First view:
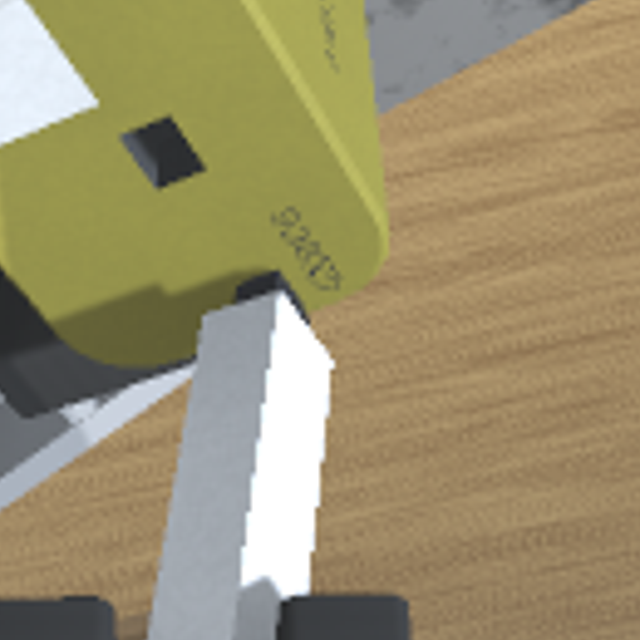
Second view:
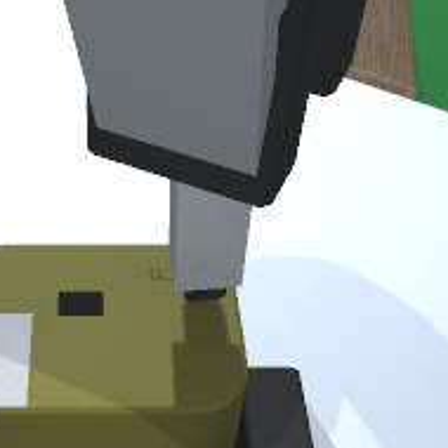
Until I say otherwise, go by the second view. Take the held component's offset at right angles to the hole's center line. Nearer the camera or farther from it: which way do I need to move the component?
Nearer the camera.
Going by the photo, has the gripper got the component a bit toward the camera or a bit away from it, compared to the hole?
A bit away from the camera, 3 mm.
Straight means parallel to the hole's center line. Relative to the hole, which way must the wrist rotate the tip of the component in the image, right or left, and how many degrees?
Left, 2.4 degrees
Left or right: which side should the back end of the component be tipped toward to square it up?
Right
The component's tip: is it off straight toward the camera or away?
Away, by 7.4°.
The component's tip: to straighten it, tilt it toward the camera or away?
Toward, by 7.4°.
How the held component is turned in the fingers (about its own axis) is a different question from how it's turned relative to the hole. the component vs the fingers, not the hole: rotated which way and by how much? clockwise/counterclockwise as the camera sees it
counterclockwise, 30.5°
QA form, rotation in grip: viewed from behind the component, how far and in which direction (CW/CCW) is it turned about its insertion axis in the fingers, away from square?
30.5° CCW
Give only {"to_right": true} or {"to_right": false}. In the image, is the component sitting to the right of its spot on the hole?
{"to_right": true}
